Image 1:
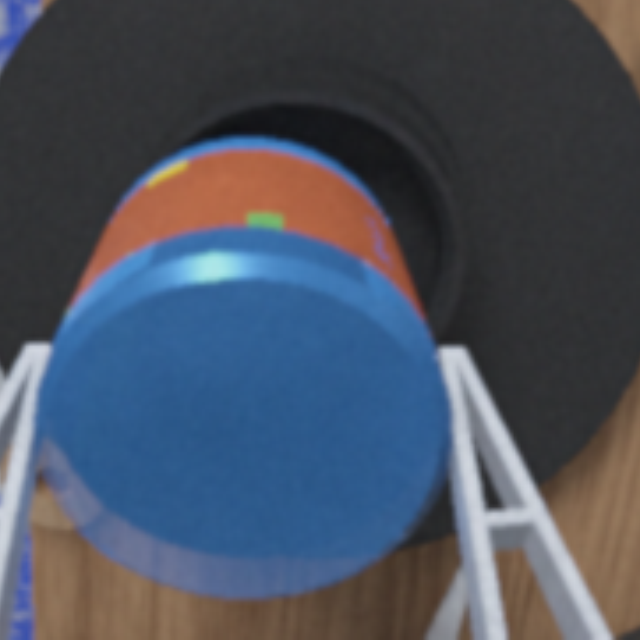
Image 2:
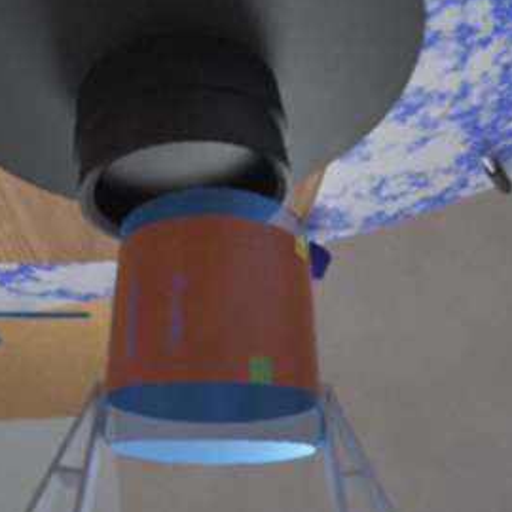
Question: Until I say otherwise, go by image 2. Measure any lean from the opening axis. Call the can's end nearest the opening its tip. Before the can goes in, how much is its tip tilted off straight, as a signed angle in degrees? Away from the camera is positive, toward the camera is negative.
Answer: +2°

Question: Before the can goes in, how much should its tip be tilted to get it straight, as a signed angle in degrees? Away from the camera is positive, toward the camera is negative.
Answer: -2°

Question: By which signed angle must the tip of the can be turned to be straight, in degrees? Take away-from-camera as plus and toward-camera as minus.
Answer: -2°

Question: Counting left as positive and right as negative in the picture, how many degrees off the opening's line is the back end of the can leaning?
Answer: 7°

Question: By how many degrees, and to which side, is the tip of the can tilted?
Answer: 7° to the right

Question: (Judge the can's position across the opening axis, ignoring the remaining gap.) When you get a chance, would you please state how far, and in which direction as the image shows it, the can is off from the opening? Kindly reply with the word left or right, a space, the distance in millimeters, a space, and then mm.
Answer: right 6 mm

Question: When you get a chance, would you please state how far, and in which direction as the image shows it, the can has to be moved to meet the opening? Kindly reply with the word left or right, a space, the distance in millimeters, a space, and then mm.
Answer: left 6 mm
